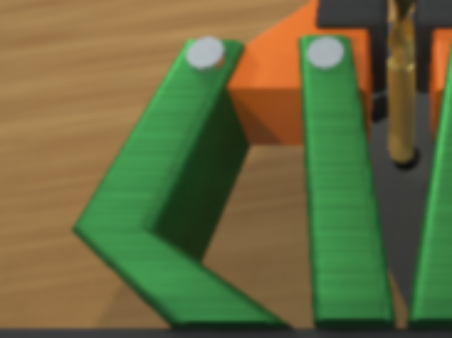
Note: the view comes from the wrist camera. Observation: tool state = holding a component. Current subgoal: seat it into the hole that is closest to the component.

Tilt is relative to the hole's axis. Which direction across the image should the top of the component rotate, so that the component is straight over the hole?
Left

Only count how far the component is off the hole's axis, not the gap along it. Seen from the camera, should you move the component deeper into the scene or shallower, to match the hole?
Deeper

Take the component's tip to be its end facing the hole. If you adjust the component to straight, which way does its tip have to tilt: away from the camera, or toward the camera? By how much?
Away from the camera, 12 degrees

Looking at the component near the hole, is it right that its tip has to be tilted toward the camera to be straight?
No

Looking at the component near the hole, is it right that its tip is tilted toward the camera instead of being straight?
Yes
